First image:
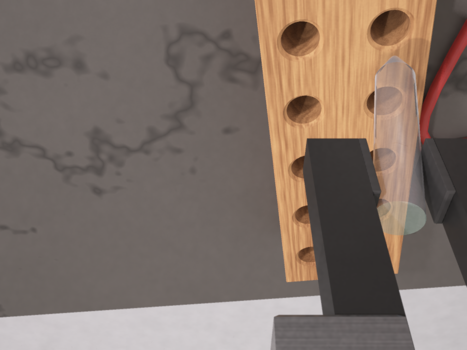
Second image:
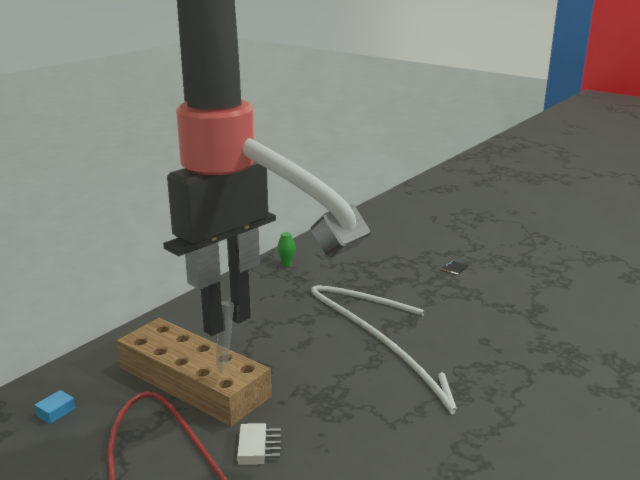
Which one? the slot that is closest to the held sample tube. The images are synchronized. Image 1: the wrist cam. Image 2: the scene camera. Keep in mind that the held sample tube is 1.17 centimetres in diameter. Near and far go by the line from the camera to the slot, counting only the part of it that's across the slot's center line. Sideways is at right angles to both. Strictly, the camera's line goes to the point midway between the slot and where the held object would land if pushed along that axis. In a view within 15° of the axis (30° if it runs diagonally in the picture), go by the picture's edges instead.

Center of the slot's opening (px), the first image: [391, 30]
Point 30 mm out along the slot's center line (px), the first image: [415, 83]
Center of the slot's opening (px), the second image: [225, 382]
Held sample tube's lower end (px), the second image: [220, 372]

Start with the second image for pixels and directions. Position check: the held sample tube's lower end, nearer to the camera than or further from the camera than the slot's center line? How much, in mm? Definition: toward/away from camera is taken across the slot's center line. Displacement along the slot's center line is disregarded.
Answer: 4.2 mm further

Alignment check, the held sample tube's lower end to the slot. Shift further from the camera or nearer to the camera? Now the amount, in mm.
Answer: 4.2 mm nearer
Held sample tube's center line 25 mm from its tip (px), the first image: [395, 108]
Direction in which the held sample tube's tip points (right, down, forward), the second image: [-0.12, 0.96, 0.26]
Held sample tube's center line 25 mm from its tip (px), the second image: [223, 346]
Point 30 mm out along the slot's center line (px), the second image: [223, 354]

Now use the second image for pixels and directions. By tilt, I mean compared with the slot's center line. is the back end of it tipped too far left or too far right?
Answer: right
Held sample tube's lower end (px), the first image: [394, 59]

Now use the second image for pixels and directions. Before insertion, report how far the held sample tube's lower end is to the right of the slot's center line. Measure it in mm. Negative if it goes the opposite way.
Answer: -3.4

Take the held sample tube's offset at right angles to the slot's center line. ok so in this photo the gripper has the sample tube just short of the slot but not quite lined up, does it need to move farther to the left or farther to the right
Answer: farther to the right
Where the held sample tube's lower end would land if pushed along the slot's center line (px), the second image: [221, 380]
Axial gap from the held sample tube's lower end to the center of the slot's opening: 8.5 mm
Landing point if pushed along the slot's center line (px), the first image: [388, 45]

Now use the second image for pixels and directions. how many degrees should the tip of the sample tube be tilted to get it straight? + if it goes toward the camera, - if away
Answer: -8°

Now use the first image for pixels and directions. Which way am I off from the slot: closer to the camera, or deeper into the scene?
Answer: Deeper into the scene.

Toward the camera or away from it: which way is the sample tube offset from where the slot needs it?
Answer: Away

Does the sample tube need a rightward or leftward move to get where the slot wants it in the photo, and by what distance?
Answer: Rightward, 2.6 mm

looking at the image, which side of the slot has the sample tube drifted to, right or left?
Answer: left
